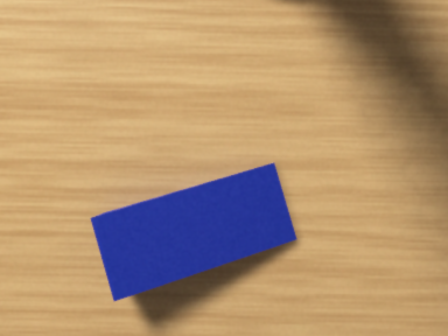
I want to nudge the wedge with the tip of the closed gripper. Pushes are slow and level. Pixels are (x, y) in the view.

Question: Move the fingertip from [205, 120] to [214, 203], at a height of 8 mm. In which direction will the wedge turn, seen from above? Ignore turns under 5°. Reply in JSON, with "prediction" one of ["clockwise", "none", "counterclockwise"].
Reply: {"prediction": "clockwise"}
